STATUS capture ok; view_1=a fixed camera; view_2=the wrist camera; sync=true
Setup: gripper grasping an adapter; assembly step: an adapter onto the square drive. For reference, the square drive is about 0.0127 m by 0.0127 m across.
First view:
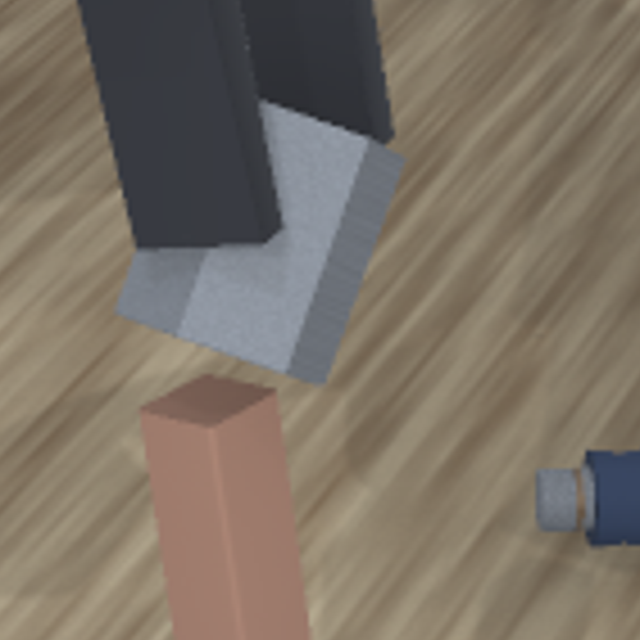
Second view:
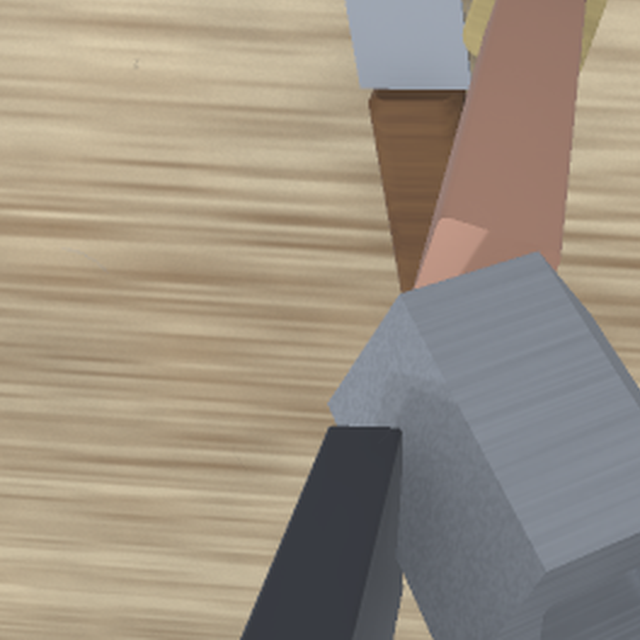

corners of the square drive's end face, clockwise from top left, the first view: (135, 410), (204, 373), (280, 390), (211, 428)
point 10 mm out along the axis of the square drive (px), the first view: (196, 325)
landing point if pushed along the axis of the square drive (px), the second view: (472, 312)
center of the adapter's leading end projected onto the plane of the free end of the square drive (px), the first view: (226, 405)
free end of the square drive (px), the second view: (483, 286)
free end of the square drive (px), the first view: (207, 400)
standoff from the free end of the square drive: 7.3 mm
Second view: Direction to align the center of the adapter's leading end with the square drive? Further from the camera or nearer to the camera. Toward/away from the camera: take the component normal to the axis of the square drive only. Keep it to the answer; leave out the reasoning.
nearer
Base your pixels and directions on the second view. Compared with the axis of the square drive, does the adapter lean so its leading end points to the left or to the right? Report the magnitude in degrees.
32 deg left
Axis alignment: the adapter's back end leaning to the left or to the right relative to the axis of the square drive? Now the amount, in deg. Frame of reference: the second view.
32 deg right
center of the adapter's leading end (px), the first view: (219, 350)
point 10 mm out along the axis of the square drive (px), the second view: (471, 344)
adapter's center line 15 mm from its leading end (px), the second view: (531, 476)
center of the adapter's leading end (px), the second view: (463, 354)
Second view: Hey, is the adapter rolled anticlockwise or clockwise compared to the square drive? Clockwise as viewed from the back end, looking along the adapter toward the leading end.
anticlockwise
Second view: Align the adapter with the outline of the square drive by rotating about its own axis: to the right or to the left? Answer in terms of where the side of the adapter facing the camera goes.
right
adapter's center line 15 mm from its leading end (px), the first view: (260, 235)
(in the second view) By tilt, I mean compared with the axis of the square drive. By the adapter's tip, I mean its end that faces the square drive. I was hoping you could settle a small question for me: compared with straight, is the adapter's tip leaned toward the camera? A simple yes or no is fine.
Yes
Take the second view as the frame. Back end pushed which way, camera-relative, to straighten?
Toward the camera.
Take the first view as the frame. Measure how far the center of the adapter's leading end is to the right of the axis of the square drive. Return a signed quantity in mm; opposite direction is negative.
2.2
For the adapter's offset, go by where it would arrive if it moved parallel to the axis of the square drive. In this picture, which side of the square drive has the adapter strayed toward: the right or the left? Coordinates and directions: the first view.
It has strayed toward the right.
